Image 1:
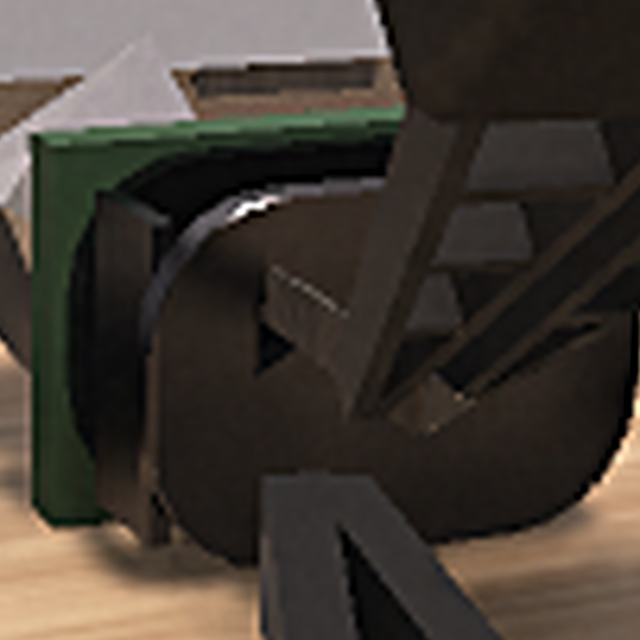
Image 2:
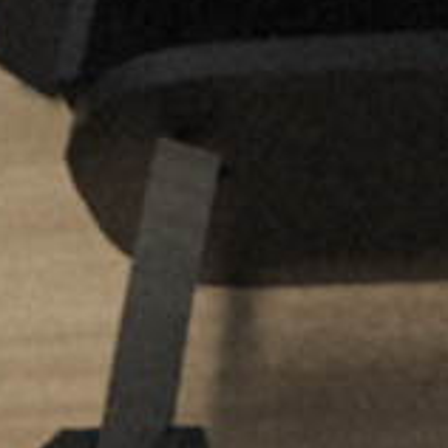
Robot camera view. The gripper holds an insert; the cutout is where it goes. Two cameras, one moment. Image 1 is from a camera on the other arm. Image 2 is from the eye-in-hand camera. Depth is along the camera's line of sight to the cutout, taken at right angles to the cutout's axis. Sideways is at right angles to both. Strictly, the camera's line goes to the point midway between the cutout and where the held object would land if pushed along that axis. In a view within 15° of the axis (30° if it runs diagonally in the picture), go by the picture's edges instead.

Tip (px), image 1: (280,291)

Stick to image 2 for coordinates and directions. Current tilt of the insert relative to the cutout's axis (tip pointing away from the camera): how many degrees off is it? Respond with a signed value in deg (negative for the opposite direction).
-2

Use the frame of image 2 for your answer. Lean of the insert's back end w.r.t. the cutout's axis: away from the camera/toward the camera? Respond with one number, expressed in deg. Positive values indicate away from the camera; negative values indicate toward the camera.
2
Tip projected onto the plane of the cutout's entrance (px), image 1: (275,288)
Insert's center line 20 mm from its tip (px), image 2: (153,308)
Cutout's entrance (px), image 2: (199,173)
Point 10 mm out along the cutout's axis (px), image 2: (192,244)

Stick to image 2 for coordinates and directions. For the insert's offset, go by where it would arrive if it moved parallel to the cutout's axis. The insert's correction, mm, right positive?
2.1 mm
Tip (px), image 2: (184,154)
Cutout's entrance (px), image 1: (275,339)

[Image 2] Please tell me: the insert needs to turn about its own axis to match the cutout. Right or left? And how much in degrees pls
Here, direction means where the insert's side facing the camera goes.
2 degrees left
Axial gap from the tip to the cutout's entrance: 1.5 mm
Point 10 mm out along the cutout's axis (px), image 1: (311,360)

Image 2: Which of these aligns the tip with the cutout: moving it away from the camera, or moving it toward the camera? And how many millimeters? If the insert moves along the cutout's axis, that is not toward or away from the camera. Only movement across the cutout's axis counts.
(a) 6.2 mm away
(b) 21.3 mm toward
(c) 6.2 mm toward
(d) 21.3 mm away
a

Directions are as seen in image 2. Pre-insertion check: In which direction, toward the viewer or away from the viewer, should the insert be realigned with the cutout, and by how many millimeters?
Away from the viewer, 6.2 mm
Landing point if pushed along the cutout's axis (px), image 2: (185,143)
